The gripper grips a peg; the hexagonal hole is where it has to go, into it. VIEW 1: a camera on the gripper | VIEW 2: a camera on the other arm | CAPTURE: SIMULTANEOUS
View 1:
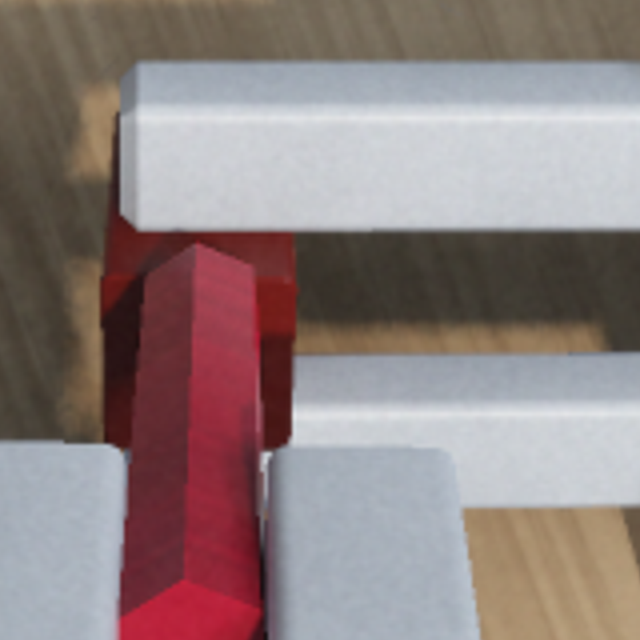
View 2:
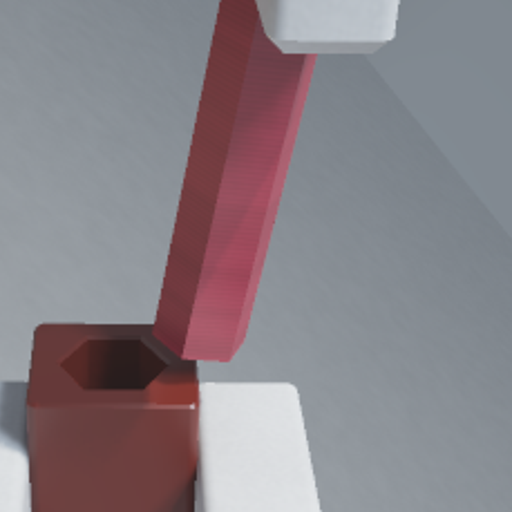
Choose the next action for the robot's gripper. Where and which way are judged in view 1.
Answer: Swing the peg's rear end 8.5 degrees further from the camera, pivoting on its tip. Turn it 6.6 degrees clockwise, as seen from its rear end. Move the peg 10.2 mm further from the camera. Then guide it straight in.
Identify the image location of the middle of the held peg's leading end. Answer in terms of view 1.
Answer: [202, 299]
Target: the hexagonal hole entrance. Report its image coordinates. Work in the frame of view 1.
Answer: [197, 367]
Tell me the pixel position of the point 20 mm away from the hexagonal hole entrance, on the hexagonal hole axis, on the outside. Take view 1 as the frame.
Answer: [195, 494]
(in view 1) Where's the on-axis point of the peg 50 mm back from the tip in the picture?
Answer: [194, 583]
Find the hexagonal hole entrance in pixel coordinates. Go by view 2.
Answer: [113, 361]
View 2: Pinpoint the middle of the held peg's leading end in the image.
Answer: [198, 337]
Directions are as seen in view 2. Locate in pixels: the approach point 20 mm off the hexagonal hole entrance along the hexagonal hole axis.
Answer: [114, 213]
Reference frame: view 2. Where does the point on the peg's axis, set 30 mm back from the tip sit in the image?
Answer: [252, 100]
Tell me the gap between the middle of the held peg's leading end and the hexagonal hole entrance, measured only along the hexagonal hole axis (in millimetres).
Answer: 3.8 mm
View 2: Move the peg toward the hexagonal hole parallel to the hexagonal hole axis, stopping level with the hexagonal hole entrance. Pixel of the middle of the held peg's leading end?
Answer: [197, 364]
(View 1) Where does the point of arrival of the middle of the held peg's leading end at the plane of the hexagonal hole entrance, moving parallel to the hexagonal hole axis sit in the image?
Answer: [202, 278]
